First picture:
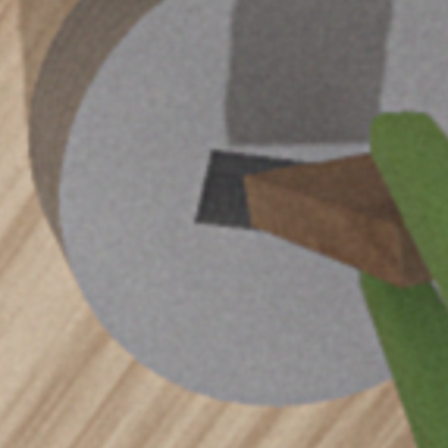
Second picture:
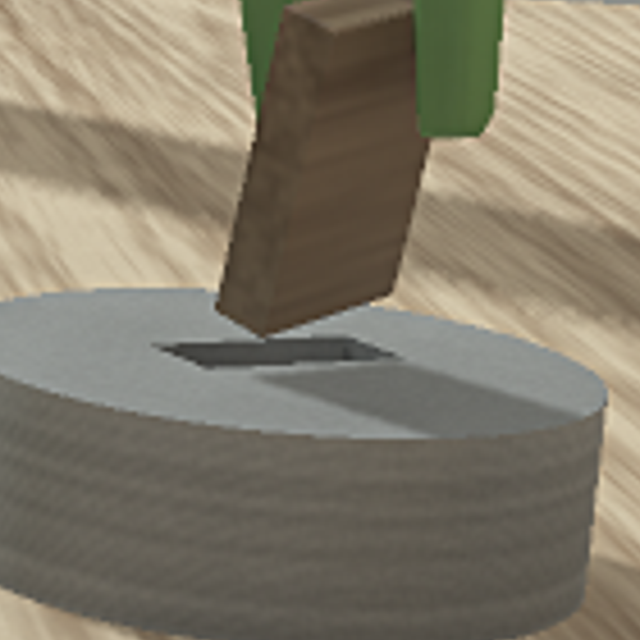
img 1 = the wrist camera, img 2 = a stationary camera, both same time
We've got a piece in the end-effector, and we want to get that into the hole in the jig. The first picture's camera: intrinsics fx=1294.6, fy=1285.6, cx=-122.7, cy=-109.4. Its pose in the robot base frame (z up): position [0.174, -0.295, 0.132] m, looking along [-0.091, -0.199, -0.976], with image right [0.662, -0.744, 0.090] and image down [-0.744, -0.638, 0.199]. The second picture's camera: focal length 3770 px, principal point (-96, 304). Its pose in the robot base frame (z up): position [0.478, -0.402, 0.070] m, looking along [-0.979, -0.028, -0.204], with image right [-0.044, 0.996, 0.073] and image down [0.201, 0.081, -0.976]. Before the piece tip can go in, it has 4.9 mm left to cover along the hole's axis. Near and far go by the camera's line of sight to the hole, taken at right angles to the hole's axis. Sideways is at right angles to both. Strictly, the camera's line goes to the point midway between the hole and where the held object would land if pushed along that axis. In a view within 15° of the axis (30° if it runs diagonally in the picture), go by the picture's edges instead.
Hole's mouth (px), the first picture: (289, 197)
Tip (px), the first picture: (319, 186)
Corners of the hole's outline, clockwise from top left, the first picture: (211, 148), (385, 171), (366, 244), (193, 223)
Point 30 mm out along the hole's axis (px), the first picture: (426, 344)
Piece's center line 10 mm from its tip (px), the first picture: (372, 202)
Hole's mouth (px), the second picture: (278, 351)
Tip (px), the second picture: (304, 304)
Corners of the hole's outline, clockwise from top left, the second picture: (149, 345), (345, 335), (406, 358), (208, 369)
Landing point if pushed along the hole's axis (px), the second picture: (298, 361)
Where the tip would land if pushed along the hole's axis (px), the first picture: (301, 168)

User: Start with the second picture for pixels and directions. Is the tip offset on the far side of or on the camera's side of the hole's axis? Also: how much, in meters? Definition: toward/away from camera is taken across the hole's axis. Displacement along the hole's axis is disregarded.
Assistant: 0.0031 m to the camera's side

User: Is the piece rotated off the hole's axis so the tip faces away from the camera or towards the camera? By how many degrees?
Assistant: 15° away

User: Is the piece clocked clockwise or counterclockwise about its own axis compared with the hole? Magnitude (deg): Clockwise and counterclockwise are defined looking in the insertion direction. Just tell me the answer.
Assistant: 16° counterclockwise

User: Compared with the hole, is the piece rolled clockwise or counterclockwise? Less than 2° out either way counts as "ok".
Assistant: Counterclockwise

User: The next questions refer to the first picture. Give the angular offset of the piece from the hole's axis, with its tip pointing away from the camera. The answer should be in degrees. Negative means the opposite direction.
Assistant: +7
